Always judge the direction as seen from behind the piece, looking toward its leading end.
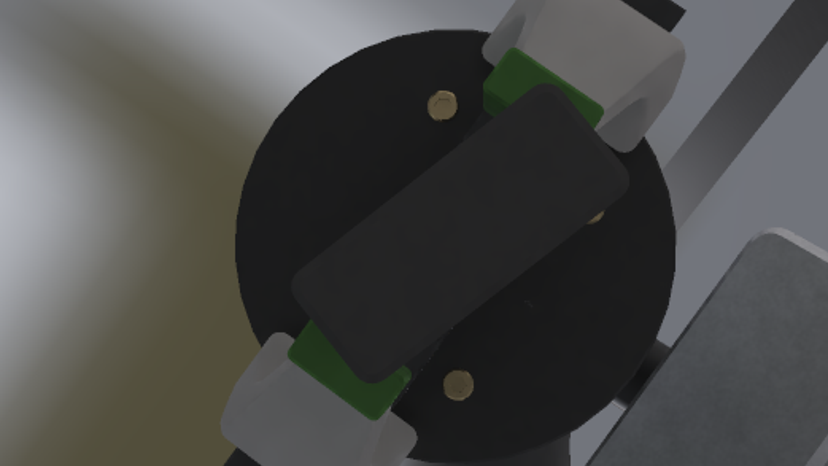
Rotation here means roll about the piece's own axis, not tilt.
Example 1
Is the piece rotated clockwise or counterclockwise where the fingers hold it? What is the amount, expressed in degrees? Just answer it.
16 degrees counterclockwise

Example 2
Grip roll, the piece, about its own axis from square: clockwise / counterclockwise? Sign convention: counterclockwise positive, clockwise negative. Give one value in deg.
16
